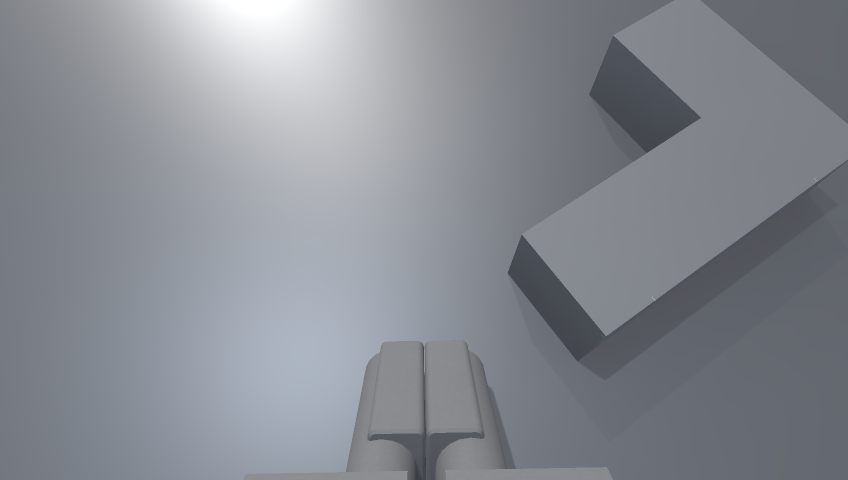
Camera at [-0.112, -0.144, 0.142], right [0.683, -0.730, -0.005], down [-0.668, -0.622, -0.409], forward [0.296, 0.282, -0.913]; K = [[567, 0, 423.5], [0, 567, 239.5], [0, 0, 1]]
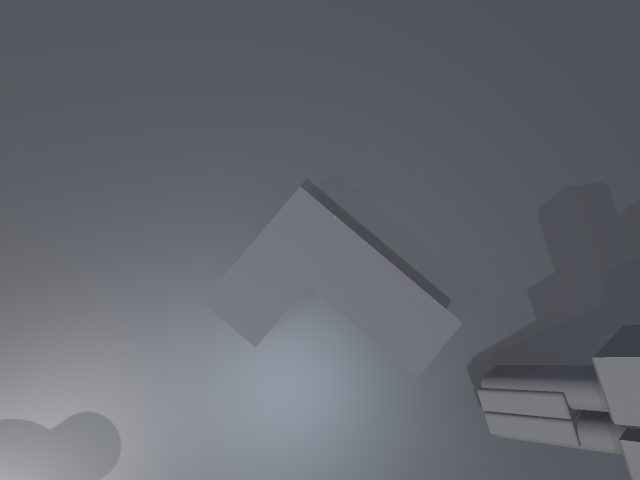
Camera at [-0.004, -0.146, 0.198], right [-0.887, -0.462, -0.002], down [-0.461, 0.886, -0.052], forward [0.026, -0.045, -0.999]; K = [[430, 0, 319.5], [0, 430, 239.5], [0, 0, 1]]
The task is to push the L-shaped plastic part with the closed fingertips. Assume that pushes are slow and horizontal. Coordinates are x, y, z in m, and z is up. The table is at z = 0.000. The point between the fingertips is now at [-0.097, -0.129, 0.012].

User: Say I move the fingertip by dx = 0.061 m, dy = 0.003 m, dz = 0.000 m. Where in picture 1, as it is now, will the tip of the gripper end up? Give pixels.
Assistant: [578, 205]

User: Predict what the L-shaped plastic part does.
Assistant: It slides, and turns clockwise by about 5° (seen from above).

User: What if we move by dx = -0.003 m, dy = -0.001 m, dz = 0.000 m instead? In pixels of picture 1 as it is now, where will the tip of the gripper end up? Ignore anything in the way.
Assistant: [420, 401]

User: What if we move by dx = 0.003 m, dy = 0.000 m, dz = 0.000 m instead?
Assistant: [434, 378]

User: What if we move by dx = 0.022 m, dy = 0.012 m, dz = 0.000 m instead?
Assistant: [452, 286]
